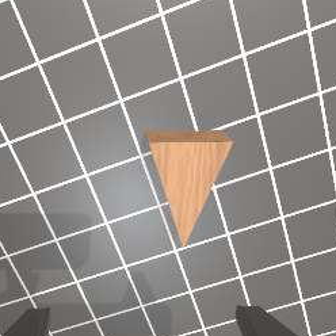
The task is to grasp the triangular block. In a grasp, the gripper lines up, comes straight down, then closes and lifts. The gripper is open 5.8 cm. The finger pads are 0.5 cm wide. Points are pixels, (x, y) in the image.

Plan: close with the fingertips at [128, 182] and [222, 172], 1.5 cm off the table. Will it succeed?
Yes
